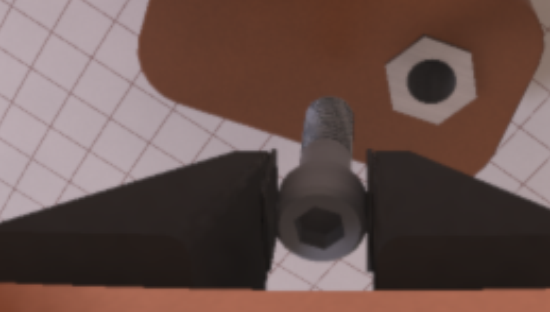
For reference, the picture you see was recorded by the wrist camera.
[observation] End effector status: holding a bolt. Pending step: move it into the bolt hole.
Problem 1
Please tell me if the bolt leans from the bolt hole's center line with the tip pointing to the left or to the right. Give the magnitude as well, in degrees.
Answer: 0 degrees
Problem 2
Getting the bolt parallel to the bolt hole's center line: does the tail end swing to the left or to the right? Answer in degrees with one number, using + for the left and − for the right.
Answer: 0
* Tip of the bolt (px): x=329, y=116
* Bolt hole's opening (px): x=431, y=81
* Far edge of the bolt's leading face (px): x=330, y=137
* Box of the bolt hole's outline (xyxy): [406, 58, 456, 104]
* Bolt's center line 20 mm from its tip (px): x=323, y=182
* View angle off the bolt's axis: 28 degrees
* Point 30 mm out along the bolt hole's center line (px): x=443, y=171
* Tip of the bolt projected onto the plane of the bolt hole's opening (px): x=332, y=83
